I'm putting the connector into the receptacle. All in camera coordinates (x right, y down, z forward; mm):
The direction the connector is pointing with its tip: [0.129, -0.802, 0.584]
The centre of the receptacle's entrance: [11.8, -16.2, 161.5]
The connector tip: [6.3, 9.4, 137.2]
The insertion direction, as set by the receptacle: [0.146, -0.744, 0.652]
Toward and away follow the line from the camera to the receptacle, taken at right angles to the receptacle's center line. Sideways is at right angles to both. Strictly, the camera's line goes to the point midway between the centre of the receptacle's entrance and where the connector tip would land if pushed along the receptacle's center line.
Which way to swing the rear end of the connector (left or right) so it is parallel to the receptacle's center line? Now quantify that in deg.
Left, 1.3 degrees

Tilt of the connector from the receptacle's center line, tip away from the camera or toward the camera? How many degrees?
Toward, 5.1 degrees

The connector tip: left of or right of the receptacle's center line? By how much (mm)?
Left, 0.3 mm

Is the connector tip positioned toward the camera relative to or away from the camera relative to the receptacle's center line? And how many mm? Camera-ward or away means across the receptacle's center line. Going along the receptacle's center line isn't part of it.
Toward, 1.4 mm
